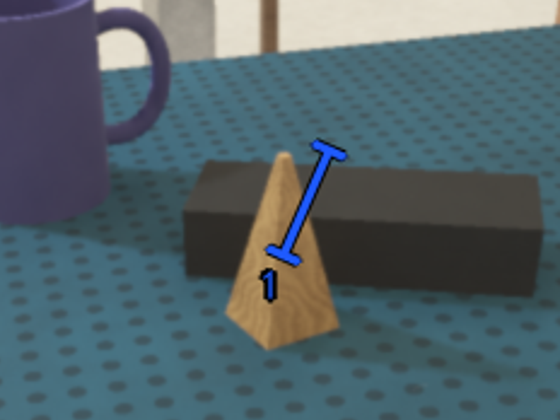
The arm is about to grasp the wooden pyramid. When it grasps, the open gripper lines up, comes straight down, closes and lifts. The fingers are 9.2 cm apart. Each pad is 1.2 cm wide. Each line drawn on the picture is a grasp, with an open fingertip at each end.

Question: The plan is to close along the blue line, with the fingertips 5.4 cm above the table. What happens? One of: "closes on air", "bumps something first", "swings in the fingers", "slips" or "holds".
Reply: slips
